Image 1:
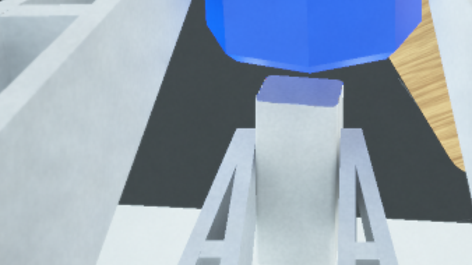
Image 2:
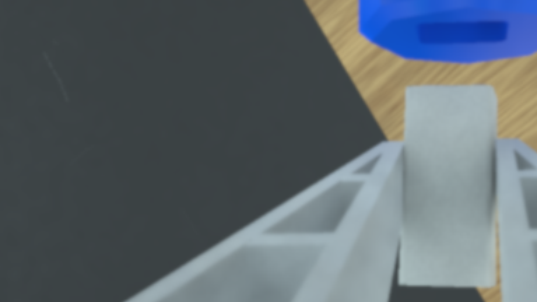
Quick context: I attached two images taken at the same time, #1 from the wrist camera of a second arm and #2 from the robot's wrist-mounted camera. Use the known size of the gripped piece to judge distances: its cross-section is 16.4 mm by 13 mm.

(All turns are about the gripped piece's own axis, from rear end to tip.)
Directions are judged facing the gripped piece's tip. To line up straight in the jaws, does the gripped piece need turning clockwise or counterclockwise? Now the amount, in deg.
5 deg counterclockwise
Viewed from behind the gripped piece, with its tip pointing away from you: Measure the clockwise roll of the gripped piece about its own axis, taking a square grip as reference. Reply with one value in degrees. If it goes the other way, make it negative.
-5
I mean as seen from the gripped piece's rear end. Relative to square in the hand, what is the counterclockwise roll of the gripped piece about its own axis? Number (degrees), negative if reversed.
5
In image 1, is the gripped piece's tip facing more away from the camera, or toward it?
toward
